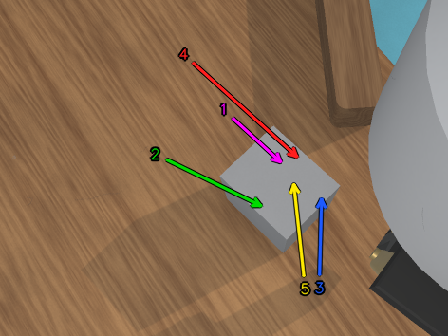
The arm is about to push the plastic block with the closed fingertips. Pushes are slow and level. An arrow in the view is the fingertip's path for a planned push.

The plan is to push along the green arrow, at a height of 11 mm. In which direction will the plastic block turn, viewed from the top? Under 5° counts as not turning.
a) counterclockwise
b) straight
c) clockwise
a

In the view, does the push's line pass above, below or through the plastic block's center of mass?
Below it
